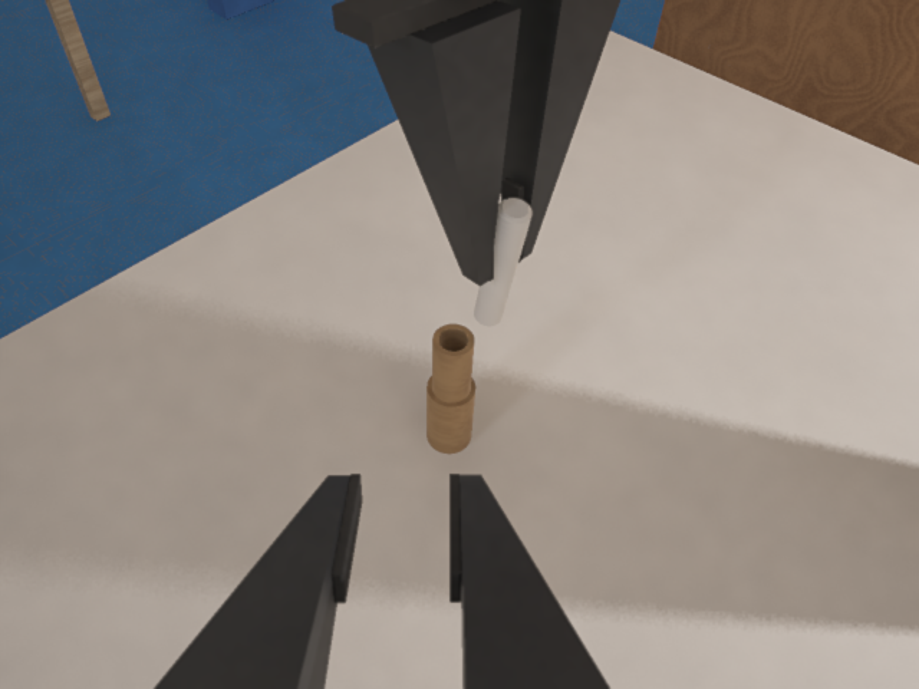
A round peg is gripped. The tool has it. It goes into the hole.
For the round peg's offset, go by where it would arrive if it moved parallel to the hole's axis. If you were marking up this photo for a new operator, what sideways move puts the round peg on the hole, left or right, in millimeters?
Left, 11.8 mm
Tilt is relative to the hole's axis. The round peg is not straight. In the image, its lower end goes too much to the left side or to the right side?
left
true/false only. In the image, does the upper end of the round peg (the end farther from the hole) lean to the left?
false
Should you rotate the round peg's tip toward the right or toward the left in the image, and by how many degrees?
Toward the right, 5°
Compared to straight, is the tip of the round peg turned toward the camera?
No
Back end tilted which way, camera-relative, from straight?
Toward the camera.
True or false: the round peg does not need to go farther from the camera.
True
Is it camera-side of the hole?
No.
